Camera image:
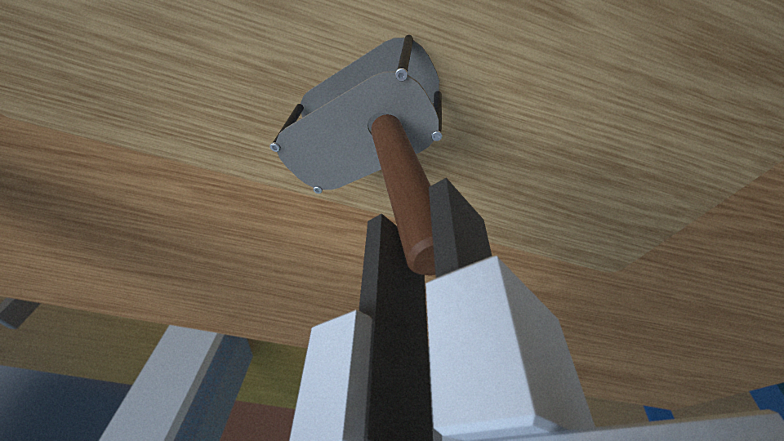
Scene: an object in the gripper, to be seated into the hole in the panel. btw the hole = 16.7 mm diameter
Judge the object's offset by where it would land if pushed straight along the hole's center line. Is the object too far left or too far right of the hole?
right

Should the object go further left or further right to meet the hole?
left

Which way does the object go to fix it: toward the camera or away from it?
Away from the camera, 1.6 mm.

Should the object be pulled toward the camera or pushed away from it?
pushed

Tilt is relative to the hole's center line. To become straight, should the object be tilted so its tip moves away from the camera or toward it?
It should be tilted so its tip moves toward the camera.

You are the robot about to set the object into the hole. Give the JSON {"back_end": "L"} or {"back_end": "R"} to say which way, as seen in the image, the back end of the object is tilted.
{"back_end": "R"}
